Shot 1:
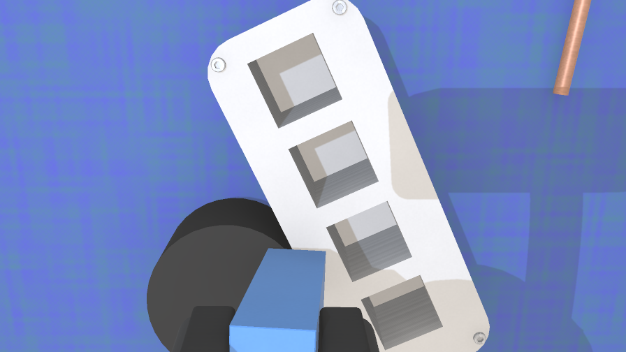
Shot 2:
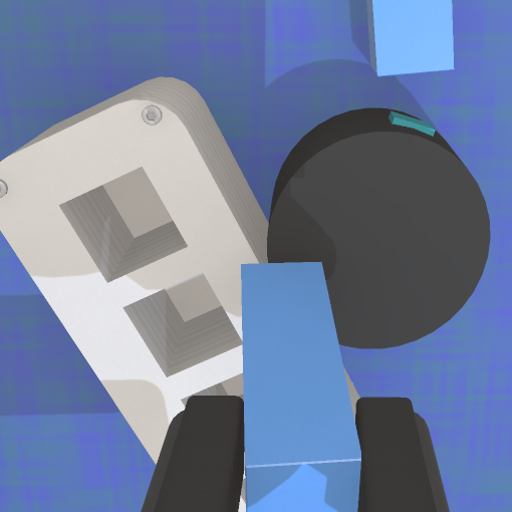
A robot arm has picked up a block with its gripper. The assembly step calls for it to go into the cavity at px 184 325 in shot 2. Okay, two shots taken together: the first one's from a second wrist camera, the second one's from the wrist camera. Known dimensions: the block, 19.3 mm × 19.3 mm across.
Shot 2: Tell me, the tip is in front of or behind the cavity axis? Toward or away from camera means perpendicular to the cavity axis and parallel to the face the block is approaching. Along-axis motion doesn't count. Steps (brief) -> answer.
Shot 2: tip at (281, 296), cavity at (184, 325)
Shot 1: tip at (296, 277), cavity at (369, 242)
Let g be the gap along the axis, d the offset away from shot 2's camera, and s the offset to the right in shot 2
s ≈ 22.2 mm
In shot 2 it looks -13.4 mm out along the axis: 0.48 g + 0.87 d - 0.1 s = -13.4
In shot 1 it looks 4.0 mm out along the axis: 0.4 g - 0.79 d - 0.47 s = 4.0
Solving: g = 5.1 mm, d = -15.7 mm
Answer: in front
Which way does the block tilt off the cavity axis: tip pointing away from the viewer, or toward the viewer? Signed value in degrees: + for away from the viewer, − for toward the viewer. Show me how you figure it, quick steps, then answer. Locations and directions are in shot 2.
Tip at (281, 296)
50 mm back along its center line: (296, 442)
If it were straight, that would be at (273, 413)
The difference has a component of 27.1 px away from the viewer
At about 4.63 px/mm, that's 27.1 / 4.63 = 5.9 mm
Its rear end leans asin(5.9 / 50) = 7° that way, so its tip points toward the viewer
Answer: -7
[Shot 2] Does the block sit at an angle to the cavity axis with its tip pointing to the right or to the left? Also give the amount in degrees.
left, 6 deg
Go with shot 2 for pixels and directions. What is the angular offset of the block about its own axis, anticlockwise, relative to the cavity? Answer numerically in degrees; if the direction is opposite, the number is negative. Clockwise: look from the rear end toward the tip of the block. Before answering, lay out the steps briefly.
Across its tip, its midline runs from (241, 297) to (320, 294)
Matched to the cavity, that would run from (245, 312) to (316, 280)
So it's rolled about 26° clockwise
Answer: -26
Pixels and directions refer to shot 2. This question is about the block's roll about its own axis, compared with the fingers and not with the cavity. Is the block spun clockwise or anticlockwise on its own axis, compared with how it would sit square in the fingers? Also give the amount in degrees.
0 deg
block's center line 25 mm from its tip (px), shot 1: (288, 304)
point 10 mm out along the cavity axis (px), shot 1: (373, 254)
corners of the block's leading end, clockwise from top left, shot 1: (268, 248), (325, 250), (323, 306), (267, 303)
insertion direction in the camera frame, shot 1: [-0.02, -0.28, 0.96]
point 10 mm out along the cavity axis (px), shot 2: (177, 345)
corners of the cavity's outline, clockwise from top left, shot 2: (122, 307), (202, 271), (243, 344), (166, 377)
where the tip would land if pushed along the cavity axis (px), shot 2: (281, 287)
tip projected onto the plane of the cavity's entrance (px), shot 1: (296, 270)
